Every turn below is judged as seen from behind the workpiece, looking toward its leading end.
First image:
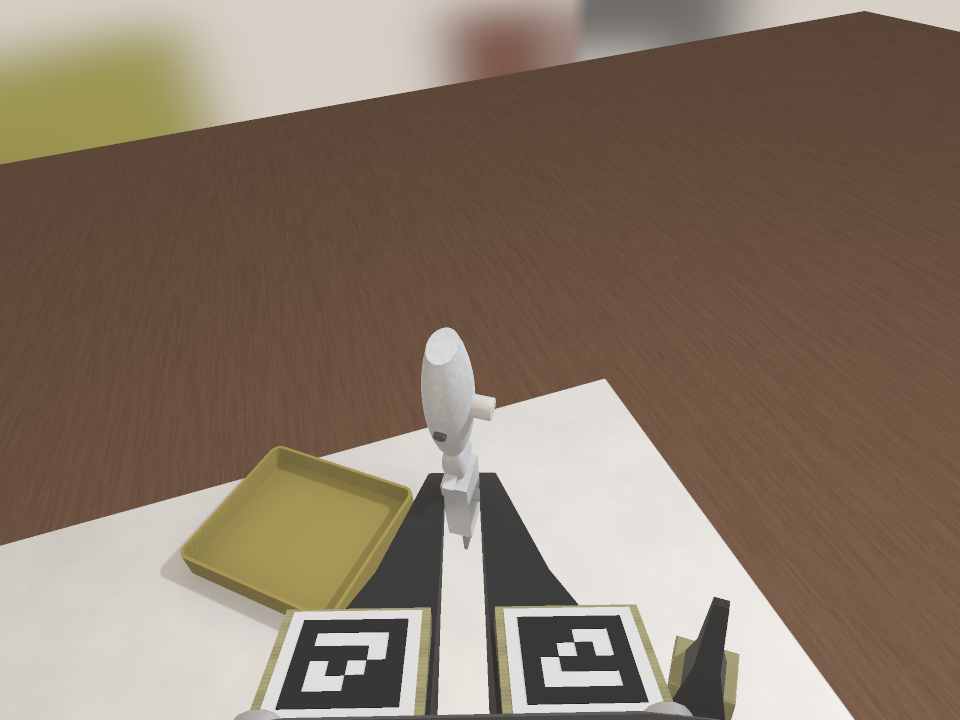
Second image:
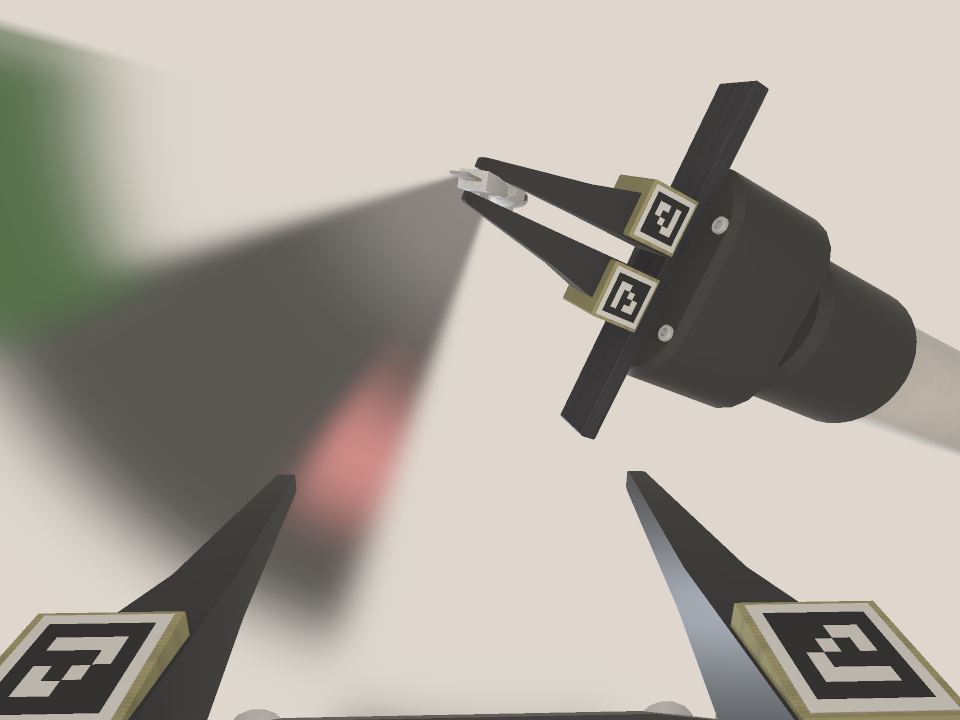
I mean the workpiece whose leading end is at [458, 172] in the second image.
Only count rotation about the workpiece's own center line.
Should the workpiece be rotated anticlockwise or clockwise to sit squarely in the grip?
Anticlockwise
